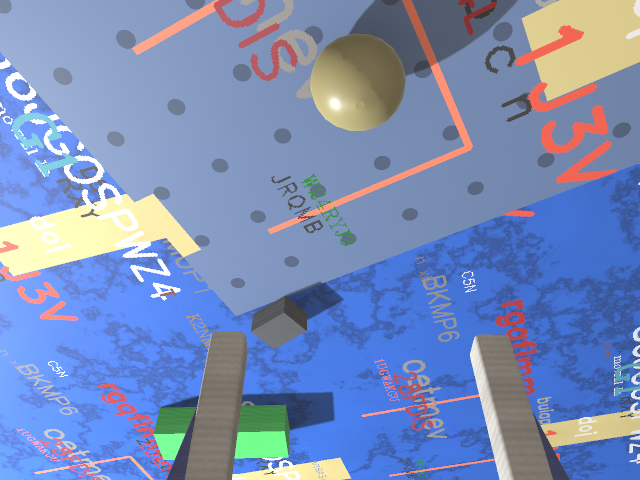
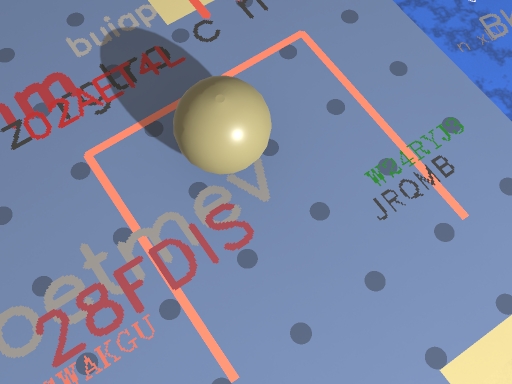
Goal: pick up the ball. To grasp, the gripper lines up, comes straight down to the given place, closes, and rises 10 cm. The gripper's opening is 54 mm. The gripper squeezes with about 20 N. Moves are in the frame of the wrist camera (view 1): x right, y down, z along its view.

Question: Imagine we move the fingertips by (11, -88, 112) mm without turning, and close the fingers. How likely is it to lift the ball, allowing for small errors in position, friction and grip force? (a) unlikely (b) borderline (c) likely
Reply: b
